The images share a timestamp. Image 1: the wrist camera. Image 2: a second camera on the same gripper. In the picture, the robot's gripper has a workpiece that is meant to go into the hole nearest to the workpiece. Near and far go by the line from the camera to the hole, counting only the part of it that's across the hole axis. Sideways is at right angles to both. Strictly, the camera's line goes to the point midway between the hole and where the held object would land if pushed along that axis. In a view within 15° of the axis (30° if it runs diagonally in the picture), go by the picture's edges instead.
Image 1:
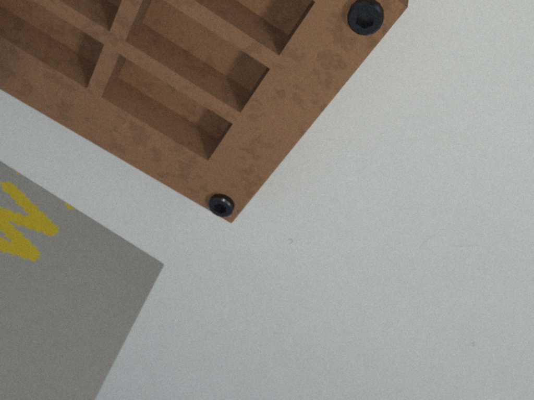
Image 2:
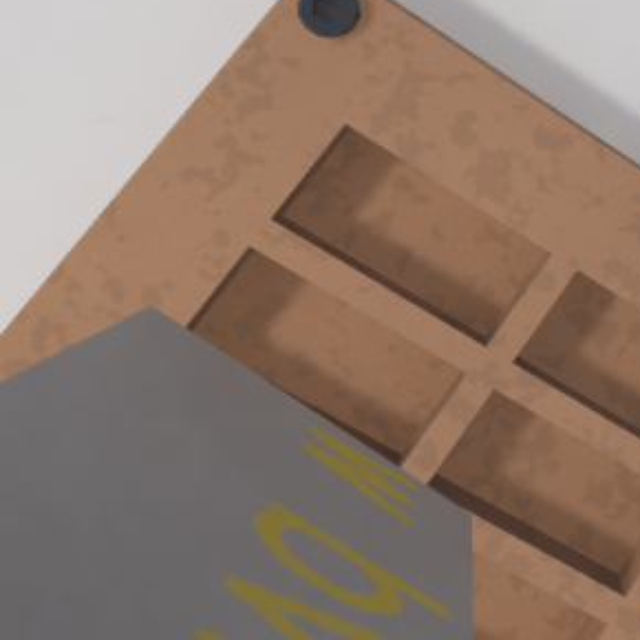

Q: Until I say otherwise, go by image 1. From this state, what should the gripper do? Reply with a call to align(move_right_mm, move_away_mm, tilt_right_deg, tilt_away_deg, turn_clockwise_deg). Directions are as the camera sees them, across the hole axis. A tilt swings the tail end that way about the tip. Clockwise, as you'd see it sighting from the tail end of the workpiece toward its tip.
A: align(1.7, -0.2, 1, 1, -4)
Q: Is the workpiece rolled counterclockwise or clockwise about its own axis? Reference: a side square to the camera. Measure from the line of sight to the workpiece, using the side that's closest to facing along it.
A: counterclockwise
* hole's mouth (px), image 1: (196, 54)
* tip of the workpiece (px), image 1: (60, 231)
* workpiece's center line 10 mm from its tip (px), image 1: (22, 282)
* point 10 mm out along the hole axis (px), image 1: (180, 77)
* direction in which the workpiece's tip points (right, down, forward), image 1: [0.24, -0.63, 0.74]
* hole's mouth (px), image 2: (324, 360)
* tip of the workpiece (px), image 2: (257, 486)
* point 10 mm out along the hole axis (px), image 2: (313, 374)
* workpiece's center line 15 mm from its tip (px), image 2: (218, 547)
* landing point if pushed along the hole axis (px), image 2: (337, 368)
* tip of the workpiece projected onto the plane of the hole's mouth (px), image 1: (189, 50)
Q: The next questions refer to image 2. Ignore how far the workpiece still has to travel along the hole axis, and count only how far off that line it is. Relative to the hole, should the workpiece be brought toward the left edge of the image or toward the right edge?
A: It should be brought toward the left edge.
